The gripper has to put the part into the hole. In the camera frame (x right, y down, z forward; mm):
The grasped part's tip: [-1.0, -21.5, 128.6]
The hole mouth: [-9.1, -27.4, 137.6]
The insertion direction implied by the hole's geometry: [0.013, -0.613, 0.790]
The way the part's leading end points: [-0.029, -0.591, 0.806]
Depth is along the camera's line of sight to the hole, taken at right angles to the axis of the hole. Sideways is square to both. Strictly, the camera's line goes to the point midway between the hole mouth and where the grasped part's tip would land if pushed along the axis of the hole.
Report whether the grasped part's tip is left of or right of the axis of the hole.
Right

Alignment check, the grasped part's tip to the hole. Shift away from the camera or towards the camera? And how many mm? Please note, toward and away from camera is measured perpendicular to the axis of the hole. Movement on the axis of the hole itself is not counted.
1.7 mm away

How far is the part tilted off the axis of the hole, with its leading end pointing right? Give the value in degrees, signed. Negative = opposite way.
-2
